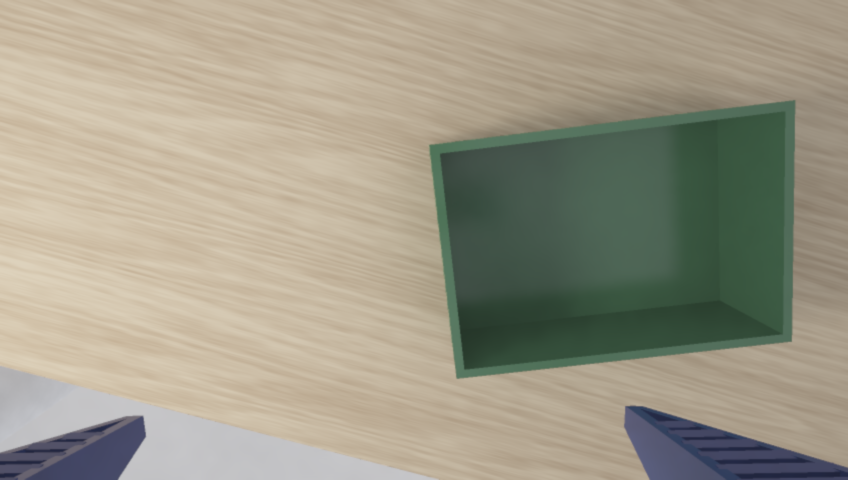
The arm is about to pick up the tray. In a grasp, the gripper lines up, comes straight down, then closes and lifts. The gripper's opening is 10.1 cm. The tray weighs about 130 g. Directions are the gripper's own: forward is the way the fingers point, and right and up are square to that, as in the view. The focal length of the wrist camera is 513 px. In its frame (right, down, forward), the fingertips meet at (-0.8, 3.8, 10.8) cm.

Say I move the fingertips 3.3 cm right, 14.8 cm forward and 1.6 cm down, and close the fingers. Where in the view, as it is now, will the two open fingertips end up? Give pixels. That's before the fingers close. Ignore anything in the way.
(373, 292) and (576, 288)

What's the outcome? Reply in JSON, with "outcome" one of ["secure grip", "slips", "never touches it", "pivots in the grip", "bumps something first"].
{"outcome": "secure grip"}

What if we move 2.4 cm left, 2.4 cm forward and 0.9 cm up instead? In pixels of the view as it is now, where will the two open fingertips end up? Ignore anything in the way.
(98, 342) and (495, 334)
